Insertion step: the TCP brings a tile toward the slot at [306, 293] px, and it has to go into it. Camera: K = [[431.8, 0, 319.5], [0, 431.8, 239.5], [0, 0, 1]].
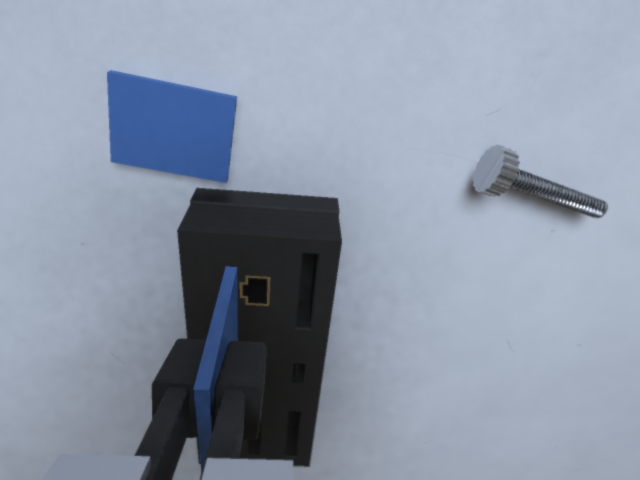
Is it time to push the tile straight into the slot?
No. Move the tile 25.3 mm right and 8.9 mm away from the camera. Then slide it straight in.
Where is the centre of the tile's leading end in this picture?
(232, 309)
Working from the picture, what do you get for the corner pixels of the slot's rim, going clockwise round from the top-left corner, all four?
(302, 254), (318, 255), (309, 329), (296, 328)
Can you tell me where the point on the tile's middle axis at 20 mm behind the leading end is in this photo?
(222, 356)
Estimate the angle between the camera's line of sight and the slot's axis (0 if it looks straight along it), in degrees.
39.1°
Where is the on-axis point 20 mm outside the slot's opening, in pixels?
(306, 330)
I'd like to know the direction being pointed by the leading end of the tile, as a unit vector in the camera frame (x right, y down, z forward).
[-0.03, -0.53, 0.85]
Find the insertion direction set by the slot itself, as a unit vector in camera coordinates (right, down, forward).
[-0.03, -0.53, 0.85]
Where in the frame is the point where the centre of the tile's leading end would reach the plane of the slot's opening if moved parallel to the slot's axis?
(241, 268)
